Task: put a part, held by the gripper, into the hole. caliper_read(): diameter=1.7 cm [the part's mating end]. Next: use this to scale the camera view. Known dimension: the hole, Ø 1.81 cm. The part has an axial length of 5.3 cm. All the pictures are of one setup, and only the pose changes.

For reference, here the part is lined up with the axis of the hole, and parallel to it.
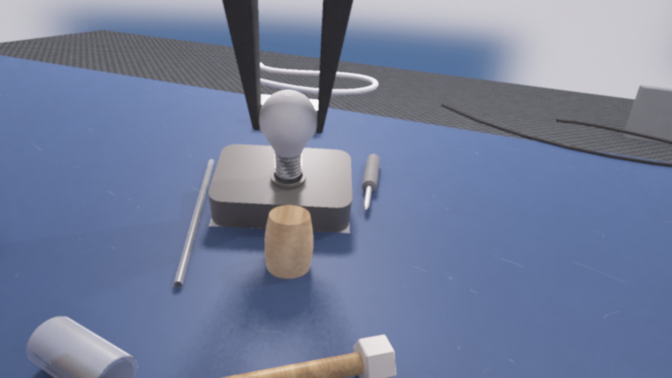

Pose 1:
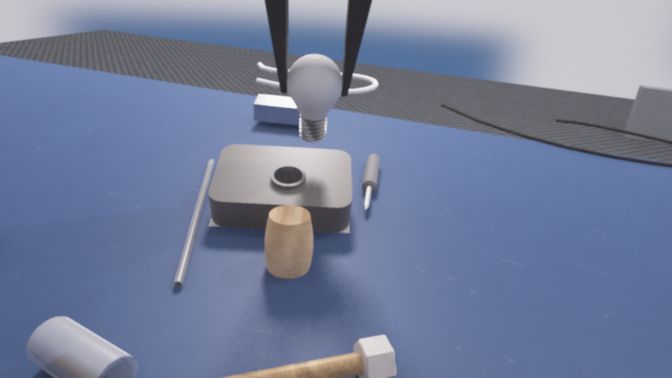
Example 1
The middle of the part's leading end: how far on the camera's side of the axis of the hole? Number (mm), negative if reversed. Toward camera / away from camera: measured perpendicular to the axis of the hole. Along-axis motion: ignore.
-22.4
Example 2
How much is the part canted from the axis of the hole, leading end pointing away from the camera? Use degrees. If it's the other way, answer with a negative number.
0.1
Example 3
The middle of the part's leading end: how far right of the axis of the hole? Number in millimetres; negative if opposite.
14.7
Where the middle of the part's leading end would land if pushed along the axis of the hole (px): (311, 154)

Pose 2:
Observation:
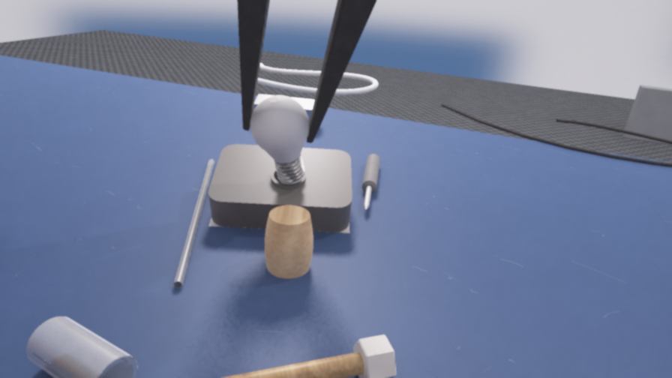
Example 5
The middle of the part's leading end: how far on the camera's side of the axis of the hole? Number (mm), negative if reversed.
4.1
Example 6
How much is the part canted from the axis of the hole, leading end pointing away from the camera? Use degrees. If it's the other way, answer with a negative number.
0.0
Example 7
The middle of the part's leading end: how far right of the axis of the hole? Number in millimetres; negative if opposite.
2.2
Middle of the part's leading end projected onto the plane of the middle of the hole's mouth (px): (291, 178)

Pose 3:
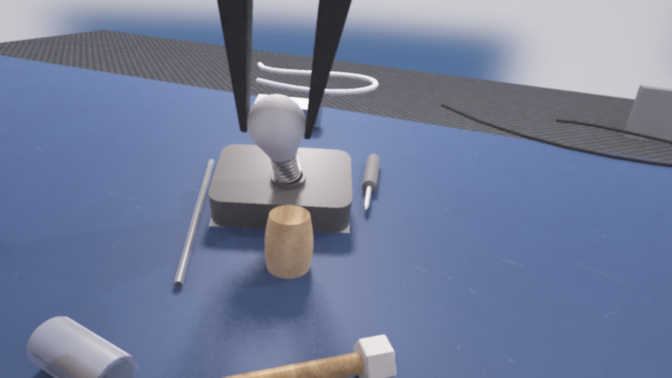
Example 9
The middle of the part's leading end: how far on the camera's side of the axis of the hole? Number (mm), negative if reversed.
2.0
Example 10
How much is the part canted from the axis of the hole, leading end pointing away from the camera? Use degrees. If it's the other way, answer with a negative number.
0.0
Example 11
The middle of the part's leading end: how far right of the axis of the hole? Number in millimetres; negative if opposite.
-0.3
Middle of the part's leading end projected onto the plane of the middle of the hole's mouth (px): (287, 176)

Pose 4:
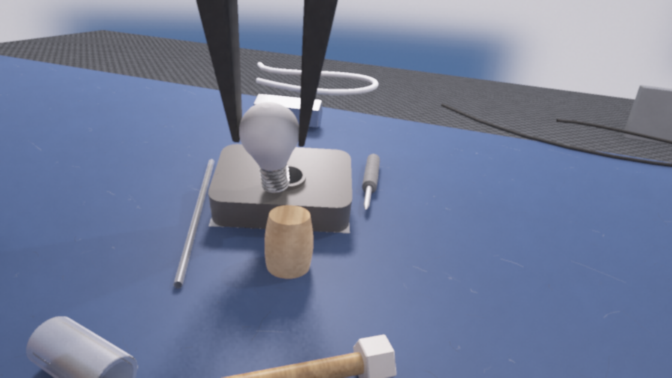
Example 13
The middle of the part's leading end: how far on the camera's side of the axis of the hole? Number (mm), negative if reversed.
10.5
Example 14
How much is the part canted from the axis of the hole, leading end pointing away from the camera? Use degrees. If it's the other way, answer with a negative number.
-1.5
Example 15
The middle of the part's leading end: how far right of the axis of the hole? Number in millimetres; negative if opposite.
-7.8
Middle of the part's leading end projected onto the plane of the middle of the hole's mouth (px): (275, 185)

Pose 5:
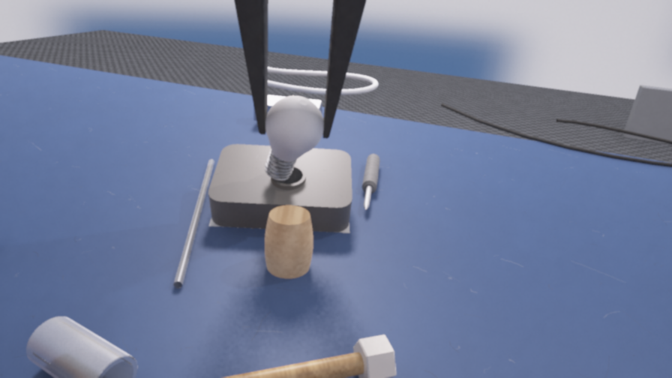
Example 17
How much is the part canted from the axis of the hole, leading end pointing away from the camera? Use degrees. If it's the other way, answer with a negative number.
5.4
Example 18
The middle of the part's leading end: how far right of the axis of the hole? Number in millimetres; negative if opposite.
-6.6
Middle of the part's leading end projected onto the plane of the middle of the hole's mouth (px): (277, 174)

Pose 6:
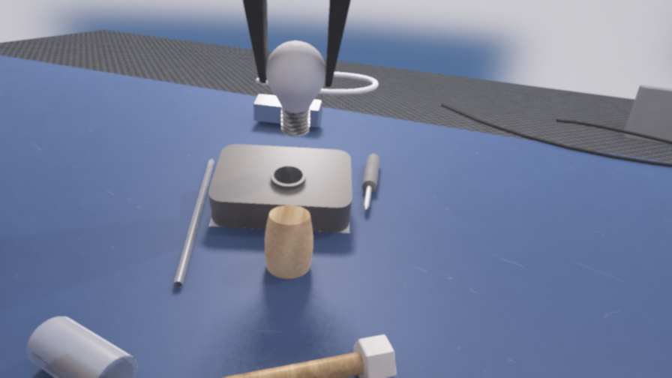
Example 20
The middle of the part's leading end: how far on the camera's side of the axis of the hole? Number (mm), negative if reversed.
-9.1
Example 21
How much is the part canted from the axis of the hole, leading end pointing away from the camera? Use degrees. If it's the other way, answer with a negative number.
-0.4
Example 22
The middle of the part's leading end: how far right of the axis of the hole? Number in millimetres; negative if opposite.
4.1
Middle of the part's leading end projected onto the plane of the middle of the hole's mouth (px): (294, 166)

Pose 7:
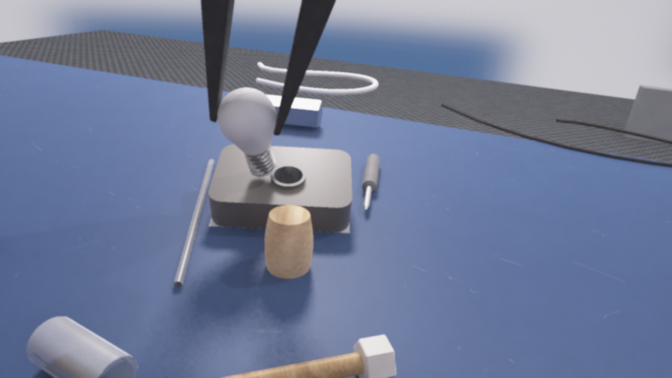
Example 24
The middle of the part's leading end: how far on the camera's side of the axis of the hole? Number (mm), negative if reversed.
-2.6
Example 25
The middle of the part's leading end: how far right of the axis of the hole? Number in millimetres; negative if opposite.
-15.2
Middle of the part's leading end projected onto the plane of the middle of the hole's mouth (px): (263, 172)
